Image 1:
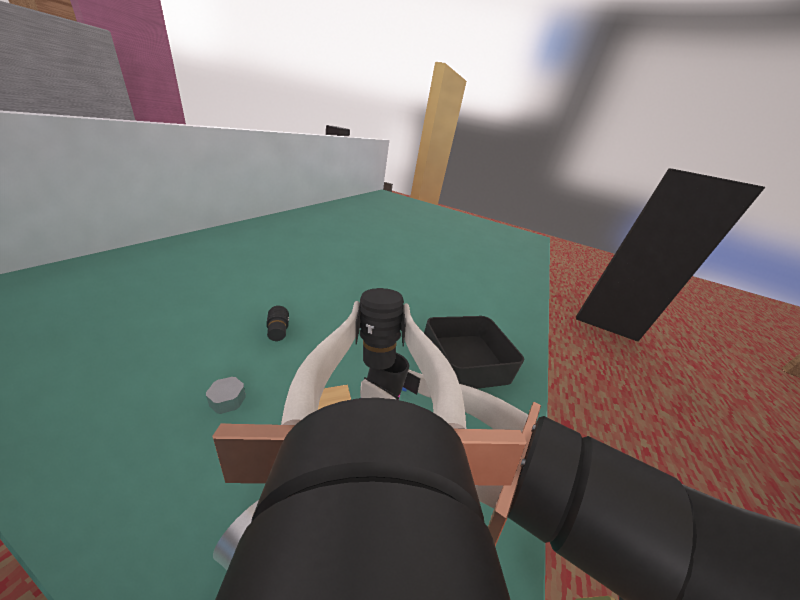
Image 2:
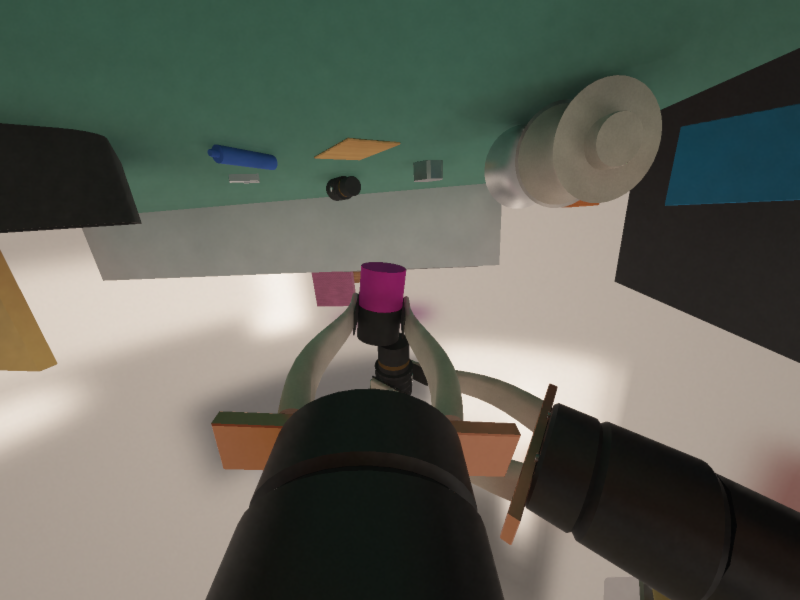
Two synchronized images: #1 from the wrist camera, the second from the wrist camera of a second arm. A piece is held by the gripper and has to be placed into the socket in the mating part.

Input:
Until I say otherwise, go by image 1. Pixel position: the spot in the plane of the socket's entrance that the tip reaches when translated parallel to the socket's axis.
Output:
(377, 365)
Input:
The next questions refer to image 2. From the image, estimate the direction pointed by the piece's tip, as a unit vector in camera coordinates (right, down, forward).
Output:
[0.00, -0.89, -0.46]
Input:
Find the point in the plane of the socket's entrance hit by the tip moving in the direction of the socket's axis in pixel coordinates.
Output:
(394, 334)
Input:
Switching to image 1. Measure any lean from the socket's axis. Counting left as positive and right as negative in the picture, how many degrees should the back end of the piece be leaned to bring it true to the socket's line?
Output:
-10°
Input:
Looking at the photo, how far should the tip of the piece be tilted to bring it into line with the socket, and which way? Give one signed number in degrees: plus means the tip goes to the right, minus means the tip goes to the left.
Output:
-10°
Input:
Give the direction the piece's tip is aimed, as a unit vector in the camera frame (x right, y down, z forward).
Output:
[-0.07, 0.91, 0.40]
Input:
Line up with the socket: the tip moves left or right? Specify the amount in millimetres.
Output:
Right, 9.3 mm
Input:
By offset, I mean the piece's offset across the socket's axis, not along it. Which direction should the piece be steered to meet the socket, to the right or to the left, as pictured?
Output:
It should be steered to the right.
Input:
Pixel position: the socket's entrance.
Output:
(390, 361)
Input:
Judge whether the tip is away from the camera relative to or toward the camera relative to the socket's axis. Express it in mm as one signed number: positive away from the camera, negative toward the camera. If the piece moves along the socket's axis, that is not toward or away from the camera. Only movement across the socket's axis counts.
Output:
-8.8
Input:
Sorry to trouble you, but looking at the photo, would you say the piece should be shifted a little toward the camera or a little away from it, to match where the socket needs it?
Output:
away
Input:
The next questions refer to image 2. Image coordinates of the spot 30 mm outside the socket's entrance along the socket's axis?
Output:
(374, 371)
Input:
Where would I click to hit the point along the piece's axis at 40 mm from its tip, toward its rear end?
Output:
(393, 380)
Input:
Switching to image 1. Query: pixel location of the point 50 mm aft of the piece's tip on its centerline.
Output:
(382, 300)
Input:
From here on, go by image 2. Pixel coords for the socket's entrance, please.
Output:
(377, 335)
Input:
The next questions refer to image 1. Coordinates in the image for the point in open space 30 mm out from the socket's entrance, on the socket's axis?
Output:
(400, 329)
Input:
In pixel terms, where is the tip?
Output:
(379, 360)
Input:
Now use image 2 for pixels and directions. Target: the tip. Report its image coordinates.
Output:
(393, 340)
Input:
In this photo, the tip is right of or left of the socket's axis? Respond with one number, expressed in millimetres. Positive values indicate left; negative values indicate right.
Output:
-12.0
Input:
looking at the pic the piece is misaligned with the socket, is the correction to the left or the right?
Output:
to the left
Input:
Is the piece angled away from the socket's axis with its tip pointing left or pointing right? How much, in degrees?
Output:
Left, 6°
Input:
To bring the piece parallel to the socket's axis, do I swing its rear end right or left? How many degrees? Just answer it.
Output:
Left, 6°
